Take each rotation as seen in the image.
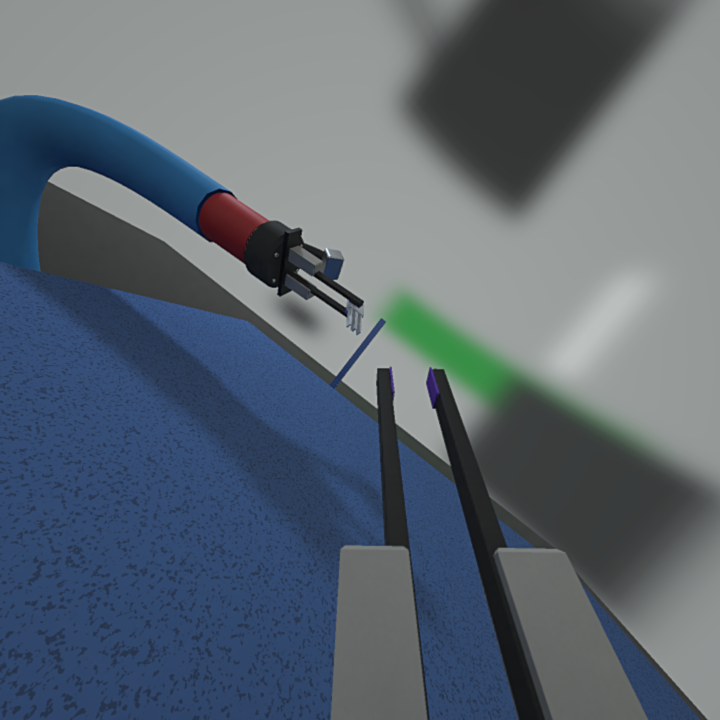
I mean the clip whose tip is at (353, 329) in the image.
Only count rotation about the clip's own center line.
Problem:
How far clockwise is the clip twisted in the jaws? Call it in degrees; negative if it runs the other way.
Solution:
27
